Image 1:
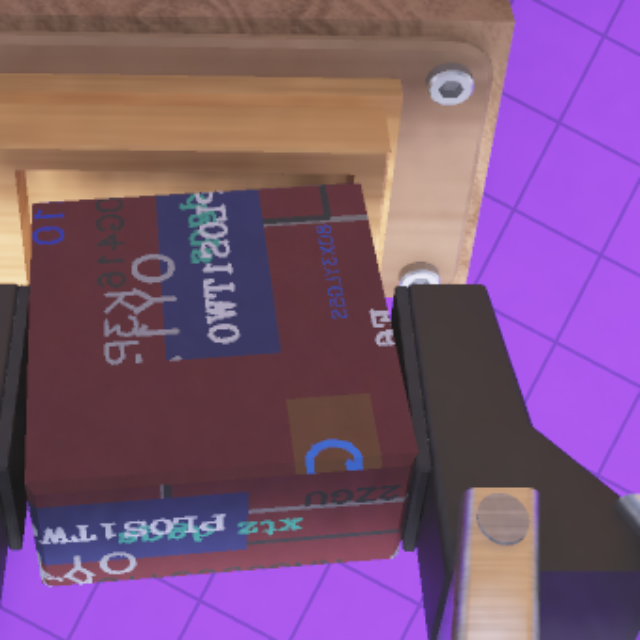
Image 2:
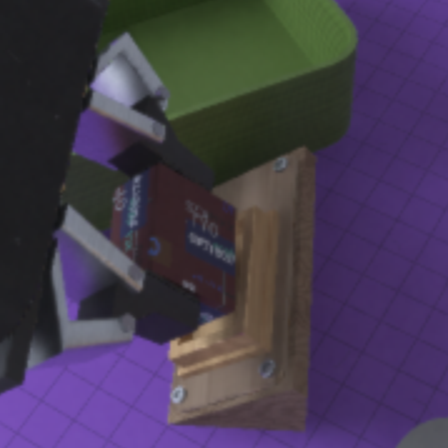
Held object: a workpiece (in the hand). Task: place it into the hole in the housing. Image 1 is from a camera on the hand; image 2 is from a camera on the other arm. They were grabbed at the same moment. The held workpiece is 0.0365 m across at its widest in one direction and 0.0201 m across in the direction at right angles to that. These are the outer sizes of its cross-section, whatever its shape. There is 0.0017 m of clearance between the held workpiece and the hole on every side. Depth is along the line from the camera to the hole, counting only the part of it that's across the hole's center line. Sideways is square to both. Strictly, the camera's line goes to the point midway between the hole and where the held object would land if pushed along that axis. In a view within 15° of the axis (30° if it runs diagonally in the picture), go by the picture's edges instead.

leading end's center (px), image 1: (197, 243)
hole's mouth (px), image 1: (184, 240)
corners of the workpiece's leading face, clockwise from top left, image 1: (40, 202), (351, 183), (340, 281), (52, 301)
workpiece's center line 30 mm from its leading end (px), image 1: (219, 489)
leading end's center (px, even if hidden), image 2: (213, 269)
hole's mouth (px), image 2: (211, 280)
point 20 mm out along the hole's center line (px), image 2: (169, 251)
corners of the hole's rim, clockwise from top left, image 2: (190, 241), (244, 218), (235, 325), (177, 345)
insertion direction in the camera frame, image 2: [0.63, 0.44, 0.65]
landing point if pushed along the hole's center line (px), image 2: (226, 279)
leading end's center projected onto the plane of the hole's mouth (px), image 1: (198, 203)
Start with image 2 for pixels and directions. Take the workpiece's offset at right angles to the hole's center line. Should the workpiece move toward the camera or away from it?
away
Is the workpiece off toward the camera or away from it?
toward
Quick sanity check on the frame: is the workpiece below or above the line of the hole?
Above
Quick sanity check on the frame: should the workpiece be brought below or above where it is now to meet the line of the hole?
Below
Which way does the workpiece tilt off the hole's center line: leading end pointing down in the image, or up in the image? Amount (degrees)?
up, 7°
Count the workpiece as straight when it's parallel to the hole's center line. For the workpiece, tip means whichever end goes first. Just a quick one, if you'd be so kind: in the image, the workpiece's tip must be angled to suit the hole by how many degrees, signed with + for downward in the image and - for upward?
+7°
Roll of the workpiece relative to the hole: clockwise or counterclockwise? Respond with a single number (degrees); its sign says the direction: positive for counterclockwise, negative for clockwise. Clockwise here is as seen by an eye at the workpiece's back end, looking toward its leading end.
0
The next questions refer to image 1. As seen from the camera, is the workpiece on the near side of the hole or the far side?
near
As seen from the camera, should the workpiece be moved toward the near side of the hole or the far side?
far
